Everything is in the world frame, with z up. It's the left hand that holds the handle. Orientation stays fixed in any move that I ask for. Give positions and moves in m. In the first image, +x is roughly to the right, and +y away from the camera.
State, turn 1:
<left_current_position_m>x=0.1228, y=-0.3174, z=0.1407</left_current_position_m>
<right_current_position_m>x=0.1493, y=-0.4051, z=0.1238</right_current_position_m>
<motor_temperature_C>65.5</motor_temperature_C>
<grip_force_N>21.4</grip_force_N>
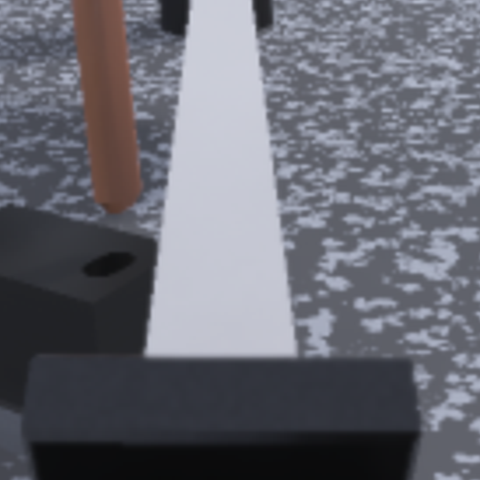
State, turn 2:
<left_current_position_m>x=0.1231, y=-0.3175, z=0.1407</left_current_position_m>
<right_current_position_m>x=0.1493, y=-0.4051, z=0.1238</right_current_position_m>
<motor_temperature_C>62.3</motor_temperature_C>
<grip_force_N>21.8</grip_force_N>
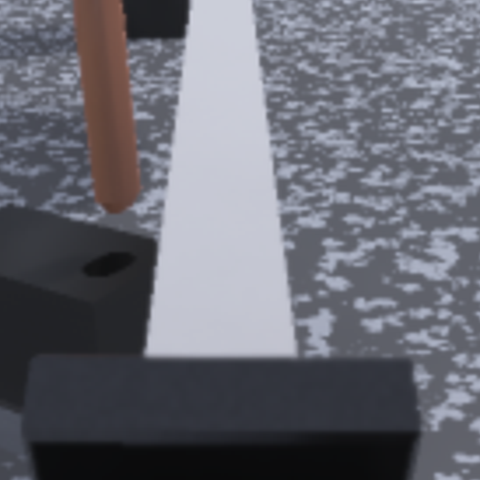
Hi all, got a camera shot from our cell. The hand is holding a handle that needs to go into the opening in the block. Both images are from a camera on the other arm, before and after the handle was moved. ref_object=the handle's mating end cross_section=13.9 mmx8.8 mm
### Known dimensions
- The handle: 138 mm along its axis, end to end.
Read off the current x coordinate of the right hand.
0.1493
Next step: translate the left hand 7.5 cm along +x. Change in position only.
x=0.0750, y=0.0000, z=0.0000
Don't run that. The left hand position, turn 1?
x=0.1228, y=-0.3174, z=0.1407
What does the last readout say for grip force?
21.8 N
